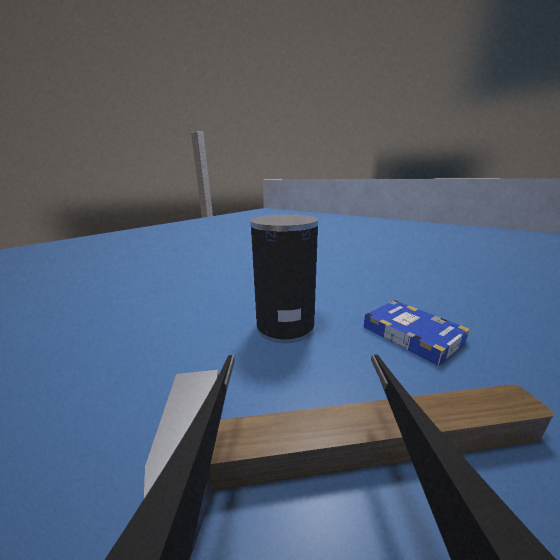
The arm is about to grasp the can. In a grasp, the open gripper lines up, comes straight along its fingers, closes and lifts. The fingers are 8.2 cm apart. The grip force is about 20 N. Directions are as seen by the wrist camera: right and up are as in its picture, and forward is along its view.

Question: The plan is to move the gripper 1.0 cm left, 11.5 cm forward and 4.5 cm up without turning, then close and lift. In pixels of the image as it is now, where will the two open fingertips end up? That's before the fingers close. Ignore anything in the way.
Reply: (244, 281) and (322, 281)

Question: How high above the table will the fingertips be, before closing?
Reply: 5.9 cm

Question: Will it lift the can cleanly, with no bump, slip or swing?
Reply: Yes
